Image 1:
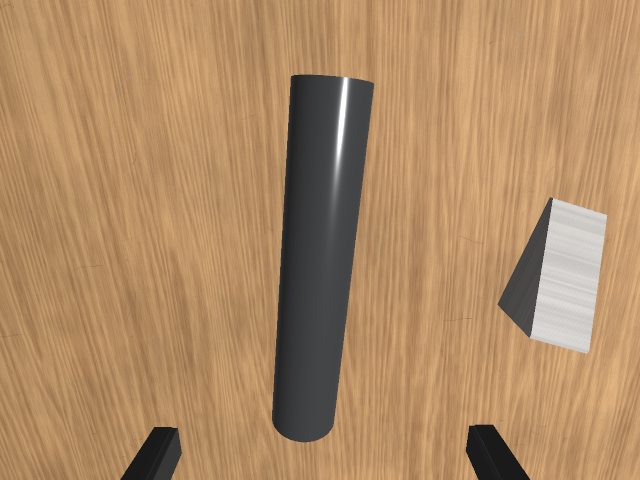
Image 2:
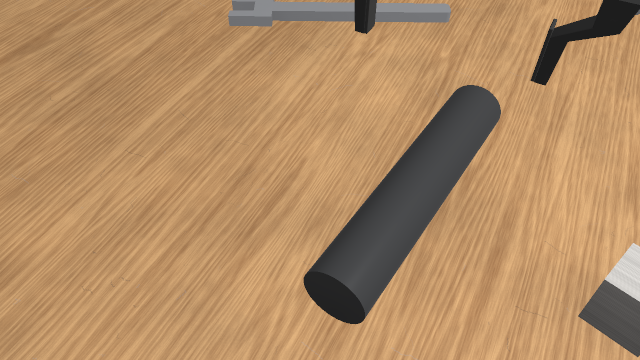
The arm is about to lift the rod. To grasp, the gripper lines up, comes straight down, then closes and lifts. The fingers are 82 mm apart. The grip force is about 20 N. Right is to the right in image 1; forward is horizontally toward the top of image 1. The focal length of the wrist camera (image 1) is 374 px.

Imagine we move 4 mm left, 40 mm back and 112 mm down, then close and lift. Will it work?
Yes

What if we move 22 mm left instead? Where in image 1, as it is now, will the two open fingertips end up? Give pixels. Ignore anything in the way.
(104, 439) and (391, 437)

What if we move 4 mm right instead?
(195, 439) and (482, 437)

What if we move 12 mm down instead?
(193, 408) and (452, 406)

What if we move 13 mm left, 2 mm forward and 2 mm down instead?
(136, 429) and (419, 427)

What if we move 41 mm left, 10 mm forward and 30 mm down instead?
(91, 348) and (322, 346)

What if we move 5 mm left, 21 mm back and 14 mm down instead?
(186, 455) and (429, 454)

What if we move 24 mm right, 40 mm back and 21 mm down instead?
(275, 479) and (496, 477)
